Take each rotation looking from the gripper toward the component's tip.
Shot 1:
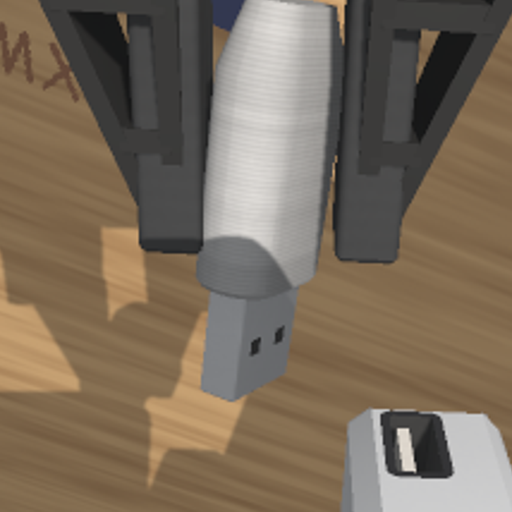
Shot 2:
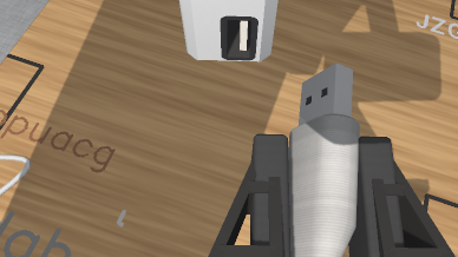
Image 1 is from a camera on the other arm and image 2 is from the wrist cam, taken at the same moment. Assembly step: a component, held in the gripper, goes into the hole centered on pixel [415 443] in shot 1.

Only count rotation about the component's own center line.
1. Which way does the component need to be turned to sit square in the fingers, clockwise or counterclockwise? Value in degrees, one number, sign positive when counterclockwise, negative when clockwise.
28
